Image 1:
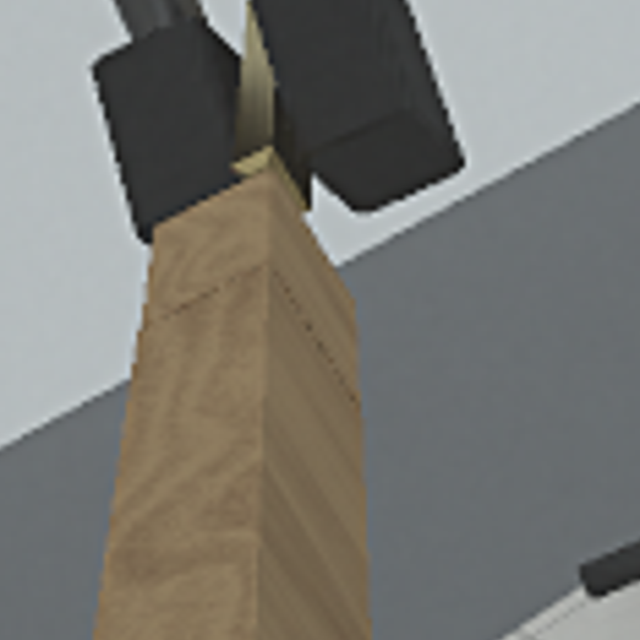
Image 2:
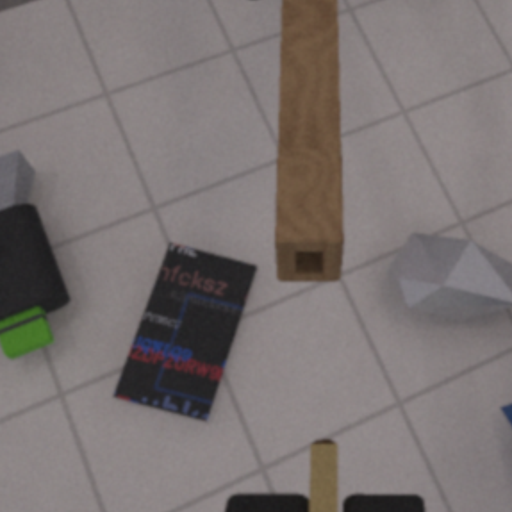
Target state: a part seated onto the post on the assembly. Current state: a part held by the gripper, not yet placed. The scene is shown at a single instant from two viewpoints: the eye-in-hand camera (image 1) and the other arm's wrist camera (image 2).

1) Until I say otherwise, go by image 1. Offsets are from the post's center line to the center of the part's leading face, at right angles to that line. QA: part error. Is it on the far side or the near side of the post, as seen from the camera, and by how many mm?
Near side, 4.7 mm

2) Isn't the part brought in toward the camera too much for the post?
Yes

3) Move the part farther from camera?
Yes

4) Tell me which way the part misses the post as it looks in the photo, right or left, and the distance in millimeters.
Left, 0.7 millimeters

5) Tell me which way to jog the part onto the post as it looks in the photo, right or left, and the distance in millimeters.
Right, 0.7 millimeters

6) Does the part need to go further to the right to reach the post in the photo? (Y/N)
Y
